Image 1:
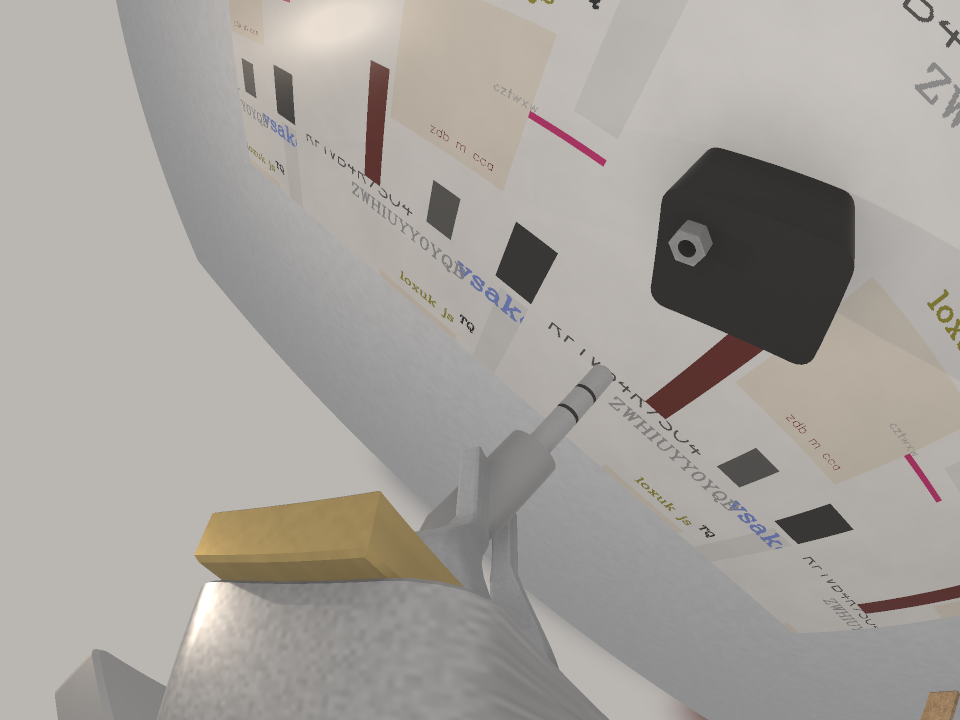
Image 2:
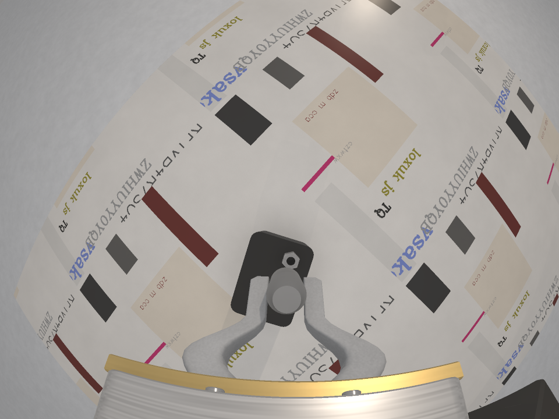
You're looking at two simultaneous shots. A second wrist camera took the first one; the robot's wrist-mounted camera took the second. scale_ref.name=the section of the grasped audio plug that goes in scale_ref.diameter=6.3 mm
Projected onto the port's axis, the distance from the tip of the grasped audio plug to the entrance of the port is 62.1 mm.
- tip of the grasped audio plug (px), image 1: (604, 372)
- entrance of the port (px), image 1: (686, 248)
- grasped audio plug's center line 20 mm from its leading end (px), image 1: (559, 423)
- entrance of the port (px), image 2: (290, 261)
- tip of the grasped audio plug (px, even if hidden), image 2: (285, 274)
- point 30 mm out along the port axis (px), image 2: (291, 267)
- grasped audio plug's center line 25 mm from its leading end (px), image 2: (285, 280)
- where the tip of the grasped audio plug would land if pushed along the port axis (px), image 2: (284, 259)
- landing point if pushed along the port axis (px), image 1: (685, 260)
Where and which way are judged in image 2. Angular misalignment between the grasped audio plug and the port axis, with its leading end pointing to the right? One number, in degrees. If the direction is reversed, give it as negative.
0
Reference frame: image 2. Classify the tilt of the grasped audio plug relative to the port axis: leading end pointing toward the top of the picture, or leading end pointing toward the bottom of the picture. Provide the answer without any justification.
down
